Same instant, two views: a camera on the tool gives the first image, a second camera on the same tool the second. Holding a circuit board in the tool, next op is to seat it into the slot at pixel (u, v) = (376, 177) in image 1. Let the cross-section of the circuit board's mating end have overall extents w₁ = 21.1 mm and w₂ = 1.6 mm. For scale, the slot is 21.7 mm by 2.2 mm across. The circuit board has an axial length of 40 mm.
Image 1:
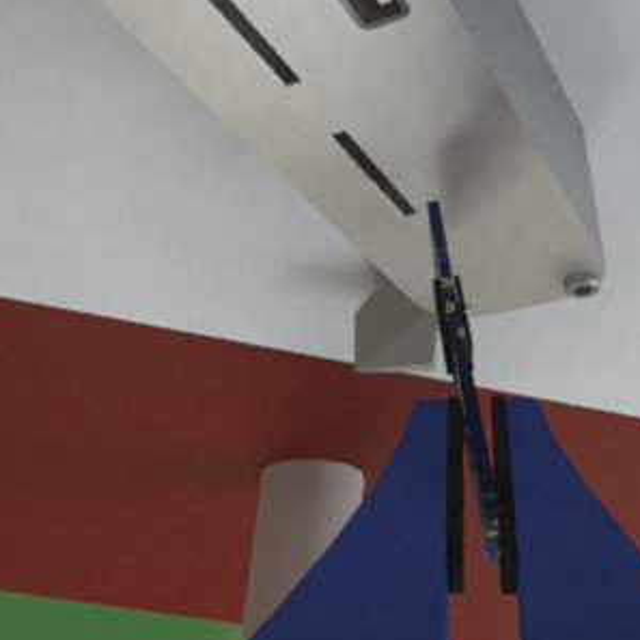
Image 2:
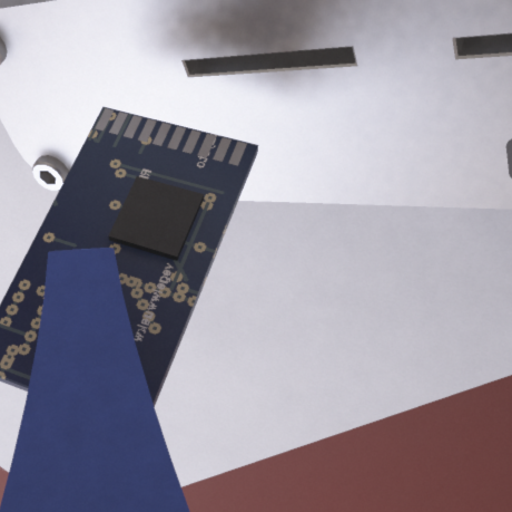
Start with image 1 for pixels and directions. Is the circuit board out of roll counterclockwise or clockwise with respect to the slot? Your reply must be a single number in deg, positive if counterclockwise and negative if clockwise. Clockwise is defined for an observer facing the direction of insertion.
-22
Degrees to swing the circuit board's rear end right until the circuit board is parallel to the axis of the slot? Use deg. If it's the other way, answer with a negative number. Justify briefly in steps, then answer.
Leading end at (436, 244)
30 mm back along its center line: (475, 449)
If it were straight, that would be at (438, 457)
The difference has a component of 35.6 px right
At about 8.29 px/mm, that's 35.6 / 8.29 = 4.3 mm
Its rear end leans asin(4.3 / 30) = 8° that way, so its leading end points left
=> -8
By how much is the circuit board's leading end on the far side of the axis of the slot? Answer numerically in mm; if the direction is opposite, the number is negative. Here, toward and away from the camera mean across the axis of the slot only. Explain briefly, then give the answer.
Image 1: leading end at (436, 244), slot at (376, 177)
Image 2: leading end at (178, 128), slot at (264, 62)
Let g be the gap along the axis, d the offset away from image 1's camera, and s the offset to the right in image 1
s ≈ 8.9 mm
In image 1 it looks 9.3 mm out along the axis: 0.81 g + 0.59 d - 0.03 s = 9.3
In image 2 it looks -5.2 mm across the axis (right is positive): -0.98 d + 0.22 s = -5.2
Solving: g = 6.5 mm, d = 7.3 mm
=> 7.3
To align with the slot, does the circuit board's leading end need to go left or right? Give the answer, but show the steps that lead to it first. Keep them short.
Leading end at (436, 244), slot at (376, 177)
Gap along the axis ≈ 6.5 mm
Pushed straight in, it lands at (436, 207)
Its miss has a component of 60.6 px right
Scale that way ≈ 6.8 px/mm
Offset = 60.6 / 6.8 = 8.9 mm
=> Left
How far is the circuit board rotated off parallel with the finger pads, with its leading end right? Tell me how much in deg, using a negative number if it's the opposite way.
-9
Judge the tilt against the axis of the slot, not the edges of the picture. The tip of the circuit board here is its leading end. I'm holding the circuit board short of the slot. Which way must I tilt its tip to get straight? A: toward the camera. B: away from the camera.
A
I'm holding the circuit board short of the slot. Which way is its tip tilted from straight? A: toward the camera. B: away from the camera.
B
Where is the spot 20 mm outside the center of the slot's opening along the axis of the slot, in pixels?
(370, 304)
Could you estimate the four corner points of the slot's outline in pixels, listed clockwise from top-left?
(330, 136), (344, 131), (416, 213), (403, 216)
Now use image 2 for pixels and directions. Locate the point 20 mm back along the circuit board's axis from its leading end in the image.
(120, 252)
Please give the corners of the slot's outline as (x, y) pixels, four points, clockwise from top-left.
(183, 61), (351, 47), (355, 64), (188, 75)
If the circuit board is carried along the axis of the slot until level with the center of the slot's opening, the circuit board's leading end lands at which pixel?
(198, 97)
